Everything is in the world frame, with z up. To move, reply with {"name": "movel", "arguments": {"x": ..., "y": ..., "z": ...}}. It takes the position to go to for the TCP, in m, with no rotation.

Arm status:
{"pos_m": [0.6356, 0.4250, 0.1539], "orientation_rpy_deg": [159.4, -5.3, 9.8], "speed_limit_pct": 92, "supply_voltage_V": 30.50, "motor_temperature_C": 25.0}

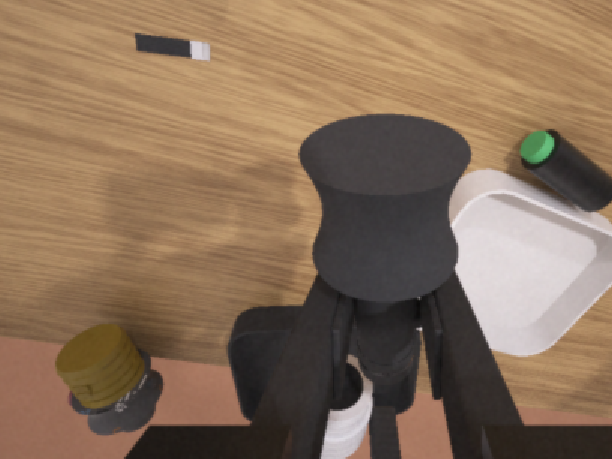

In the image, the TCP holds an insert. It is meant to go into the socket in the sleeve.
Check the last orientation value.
[159.4, -5.3, 9.8]
